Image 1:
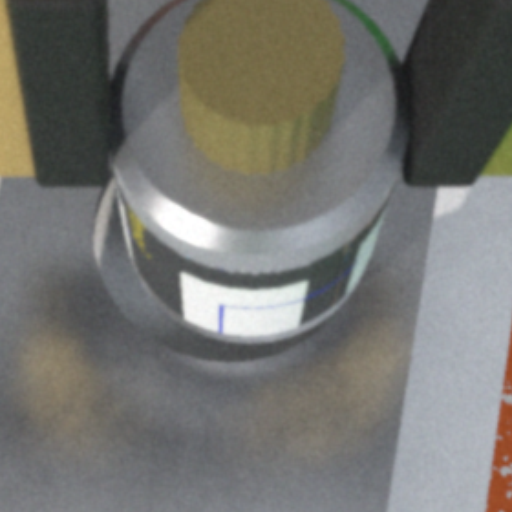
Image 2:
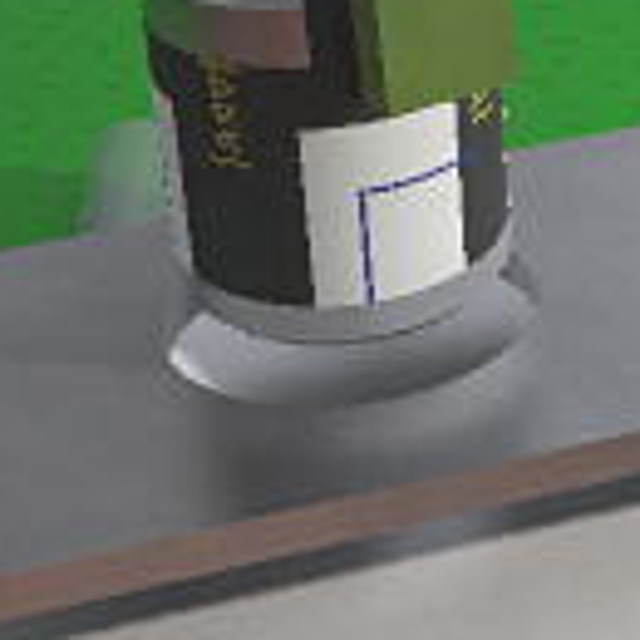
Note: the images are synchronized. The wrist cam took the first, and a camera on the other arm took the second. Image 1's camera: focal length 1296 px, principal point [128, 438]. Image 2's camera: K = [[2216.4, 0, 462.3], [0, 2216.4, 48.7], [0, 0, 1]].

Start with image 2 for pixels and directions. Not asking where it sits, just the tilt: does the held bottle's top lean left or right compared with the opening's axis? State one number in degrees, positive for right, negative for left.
1

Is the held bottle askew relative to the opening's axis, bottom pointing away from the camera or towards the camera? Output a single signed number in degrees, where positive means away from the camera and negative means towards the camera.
4

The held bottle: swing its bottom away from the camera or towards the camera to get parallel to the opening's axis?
towards

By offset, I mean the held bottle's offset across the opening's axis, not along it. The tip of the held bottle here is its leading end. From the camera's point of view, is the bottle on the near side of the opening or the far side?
The far side.
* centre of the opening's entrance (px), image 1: [228, 232]
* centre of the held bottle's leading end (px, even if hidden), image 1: [249, 229]
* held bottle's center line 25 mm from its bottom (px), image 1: [254, 155]
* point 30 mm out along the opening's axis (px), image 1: [247, 141]
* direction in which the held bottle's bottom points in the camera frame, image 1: [0.07, 0.21, 0.98]
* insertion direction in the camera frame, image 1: [0.00, 0.20, 0.98]
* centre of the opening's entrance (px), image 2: [350, 306]
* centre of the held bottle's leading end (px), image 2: [344, 264]
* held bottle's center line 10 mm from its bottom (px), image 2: [337, 179]
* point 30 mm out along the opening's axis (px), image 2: [317, 34]
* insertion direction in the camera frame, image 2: [0.09, 0.92, 0.38]
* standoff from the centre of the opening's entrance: 3.3 mm
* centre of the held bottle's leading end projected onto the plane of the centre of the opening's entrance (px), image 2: [348, 293]
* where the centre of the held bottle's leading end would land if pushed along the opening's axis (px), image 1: [246, 238]
